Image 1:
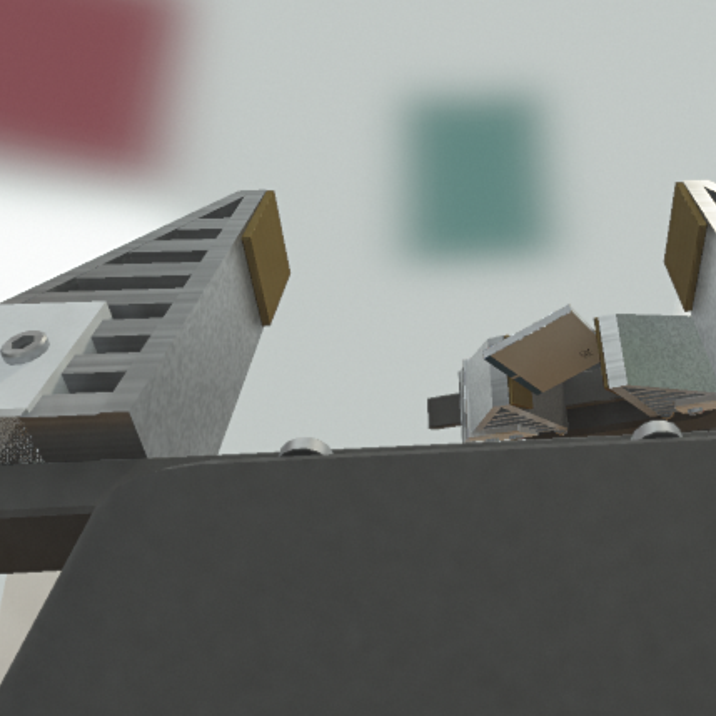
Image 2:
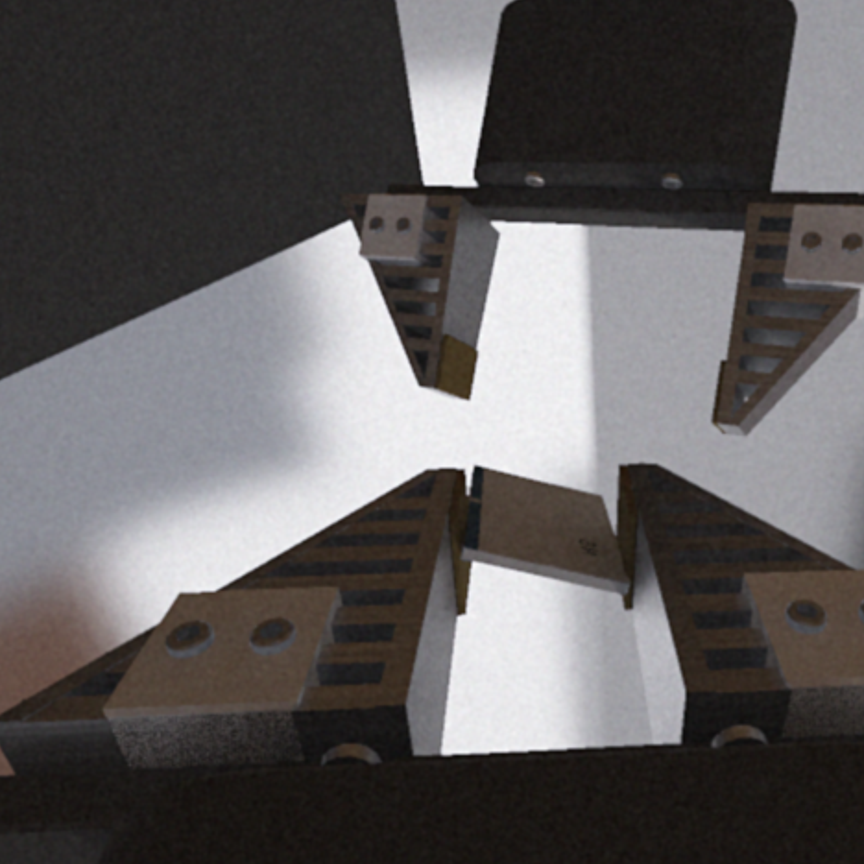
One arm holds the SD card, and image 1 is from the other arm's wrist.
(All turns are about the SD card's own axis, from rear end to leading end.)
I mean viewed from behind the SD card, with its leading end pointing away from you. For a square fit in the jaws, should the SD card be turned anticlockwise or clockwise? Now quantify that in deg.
17 degrees anticlockwise
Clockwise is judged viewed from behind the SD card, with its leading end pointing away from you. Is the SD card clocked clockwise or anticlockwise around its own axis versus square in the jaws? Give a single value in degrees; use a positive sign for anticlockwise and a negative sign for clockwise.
-17
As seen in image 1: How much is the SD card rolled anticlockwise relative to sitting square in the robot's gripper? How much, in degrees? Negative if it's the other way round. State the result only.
17
